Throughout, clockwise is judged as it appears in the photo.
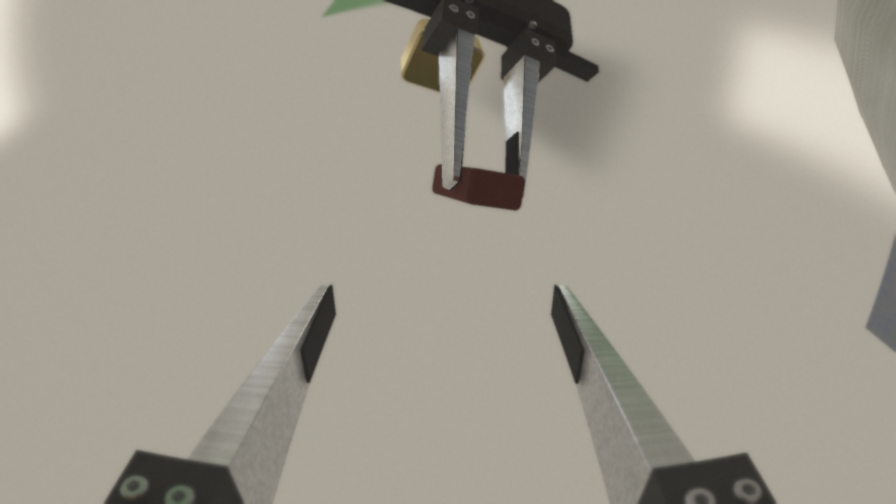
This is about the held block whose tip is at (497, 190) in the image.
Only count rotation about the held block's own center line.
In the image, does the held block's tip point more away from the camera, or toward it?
Toward

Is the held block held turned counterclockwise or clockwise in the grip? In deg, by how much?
Counterclockwise, 7°
